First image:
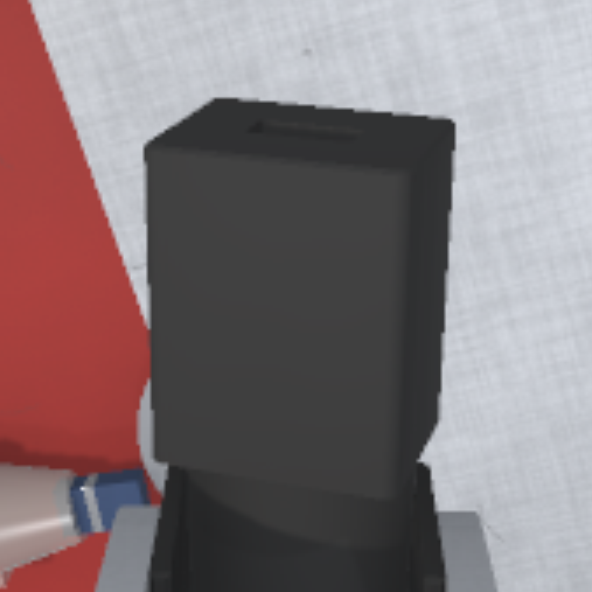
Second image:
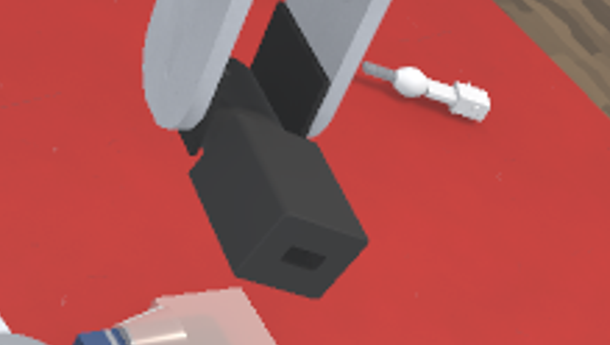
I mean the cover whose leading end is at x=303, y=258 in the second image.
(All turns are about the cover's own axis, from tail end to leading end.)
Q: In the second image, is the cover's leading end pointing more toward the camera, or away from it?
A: toward

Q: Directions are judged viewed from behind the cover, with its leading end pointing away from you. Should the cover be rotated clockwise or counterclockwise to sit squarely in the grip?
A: clockwise

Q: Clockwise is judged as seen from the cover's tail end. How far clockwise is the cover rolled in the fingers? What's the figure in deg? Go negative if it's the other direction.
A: -17

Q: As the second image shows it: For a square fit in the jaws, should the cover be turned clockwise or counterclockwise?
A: counterclockwise

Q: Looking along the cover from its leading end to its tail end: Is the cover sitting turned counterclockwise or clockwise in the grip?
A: clockwise
